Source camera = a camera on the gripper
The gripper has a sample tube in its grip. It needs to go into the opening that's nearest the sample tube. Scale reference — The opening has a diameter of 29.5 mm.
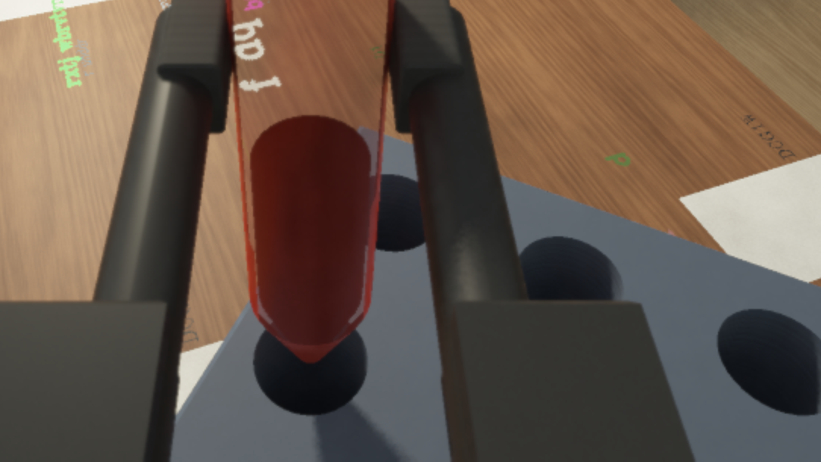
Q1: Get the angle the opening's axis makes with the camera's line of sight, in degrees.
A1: 30.2
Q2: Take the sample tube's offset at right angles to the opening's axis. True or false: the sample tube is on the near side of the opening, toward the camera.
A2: True
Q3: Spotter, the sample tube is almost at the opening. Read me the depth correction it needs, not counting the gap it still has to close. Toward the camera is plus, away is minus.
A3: -1.0 mm
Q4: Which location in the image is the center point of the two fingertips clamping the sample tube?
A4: (310, 25)
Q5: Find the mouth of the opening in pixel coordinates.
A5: (310, 359)
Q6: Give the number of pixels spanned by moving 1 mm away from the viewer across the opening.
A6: 3.6
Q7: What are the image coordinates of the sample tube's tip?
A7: (310, 349)
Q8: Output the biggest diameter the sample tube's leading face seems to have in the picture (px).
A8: 28
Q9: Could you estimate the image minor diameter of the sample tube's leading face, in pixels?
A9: 26
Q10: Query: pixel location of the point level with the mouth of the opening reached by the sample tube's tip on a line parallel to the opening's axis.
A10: (310, 363)
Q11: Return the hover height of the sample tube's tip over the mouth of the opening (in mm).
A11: 6.3
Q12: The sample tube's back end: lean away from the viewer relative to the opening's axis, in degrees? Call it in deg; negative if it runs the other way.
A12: 0.0
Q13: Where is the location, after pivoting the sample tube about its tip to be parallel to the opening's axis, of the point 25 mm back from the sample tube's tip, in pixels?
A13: (310, 291)
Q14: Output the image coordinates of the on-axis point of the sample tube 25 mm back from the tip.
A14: (310, 291)
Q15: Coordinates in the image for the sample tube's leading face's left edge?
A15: (296, 349)
